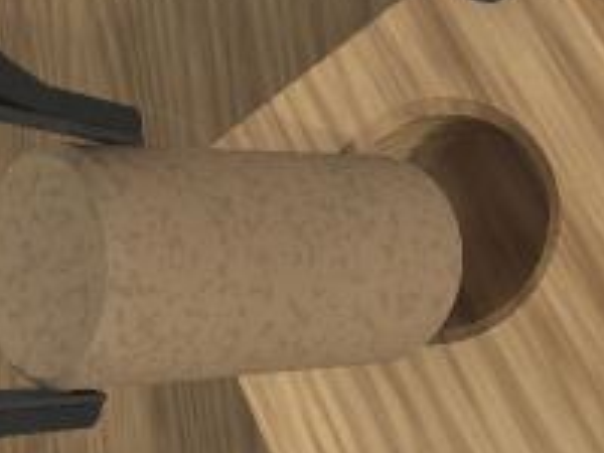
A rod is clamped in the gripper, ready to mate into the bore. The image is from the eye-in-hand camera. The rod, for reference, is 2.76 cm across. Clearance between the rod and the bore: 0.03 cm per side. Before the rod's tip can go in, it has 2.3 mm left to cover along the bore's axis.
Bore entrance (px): (426, 222)
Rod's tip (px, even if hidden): (375, 259)
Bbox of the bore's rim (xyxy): [327, 112, 541, 329]
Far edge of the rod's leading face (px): (303, 253)
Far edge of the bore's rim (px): (327, 217)
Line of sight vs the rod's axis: 39°
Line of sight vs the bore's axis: 27°
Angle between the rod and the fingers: 17°
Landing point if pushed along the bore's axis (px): (384, 260)
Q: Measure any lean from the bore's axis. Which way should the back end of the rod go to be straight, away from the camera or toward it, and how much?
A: Toward the camera, 10 degrees.
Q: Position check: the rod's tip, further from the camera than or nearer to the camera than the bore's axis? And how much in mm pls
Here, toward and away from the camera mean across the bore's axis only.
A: 5.2 mm further
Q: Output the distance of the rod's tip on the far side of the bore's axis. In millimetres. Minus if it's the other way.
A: 5.2
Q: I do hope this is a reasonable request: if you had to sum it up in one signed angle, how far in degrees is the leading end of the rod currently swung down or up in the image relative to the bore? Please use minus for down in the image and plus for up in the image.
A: +3°
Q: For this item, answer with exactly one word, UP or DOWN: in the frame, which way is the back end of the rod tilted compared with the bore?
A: DOWN
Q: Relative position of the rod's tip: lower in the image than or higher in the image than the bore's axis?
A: Lower
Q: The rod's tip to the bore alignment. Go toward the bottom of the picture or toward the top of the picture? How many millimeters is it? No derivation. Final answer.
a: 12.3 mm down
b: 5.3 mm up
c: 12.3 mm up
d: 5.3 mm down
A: b
